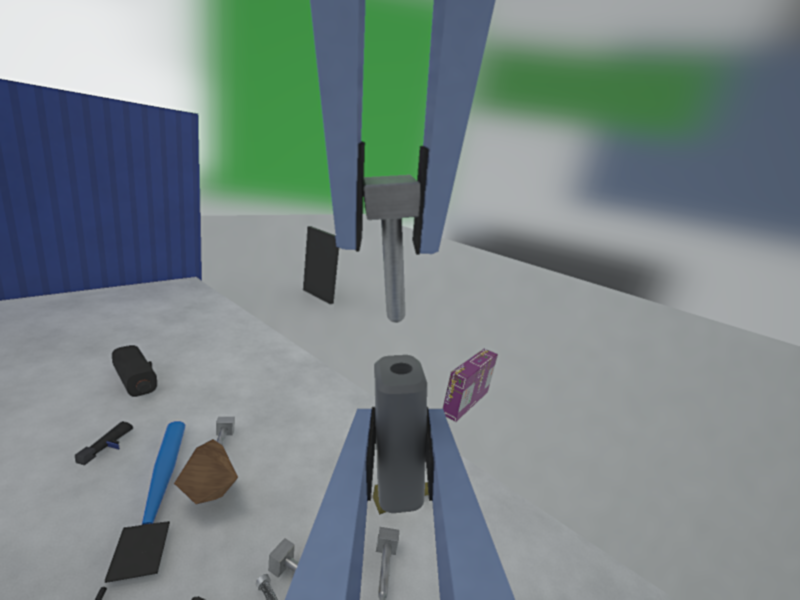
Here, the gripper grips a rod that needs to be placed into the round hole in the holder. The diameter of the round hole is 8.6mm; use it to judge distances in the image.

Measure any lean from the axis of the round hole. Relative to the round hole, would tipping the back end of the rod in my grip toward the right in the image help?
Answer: Yes
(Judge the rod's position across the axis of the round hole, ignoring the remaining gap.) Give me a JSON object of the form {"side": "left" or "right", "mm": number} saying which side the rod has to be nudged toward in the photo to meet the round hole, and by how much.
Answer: {"side": "right", "mm": 1.8}
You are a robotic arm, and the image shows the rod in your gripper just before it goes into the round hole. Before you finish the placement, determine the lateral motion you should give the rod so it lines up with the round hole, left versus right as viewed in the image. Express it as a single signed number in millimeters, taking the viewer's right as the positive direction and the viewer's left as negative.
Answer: +1.8 mm
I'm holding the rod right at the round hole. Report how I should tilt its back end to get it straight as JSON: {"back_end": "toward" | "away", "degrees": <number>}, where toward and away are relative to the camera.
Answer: {"back_end": "away", "degrees": 5}
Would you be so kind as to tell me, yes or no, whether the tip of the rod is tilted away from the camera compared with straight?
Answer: Yes
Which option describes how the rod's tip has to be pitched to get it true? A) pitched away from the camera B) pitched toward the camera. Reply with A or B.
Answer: B
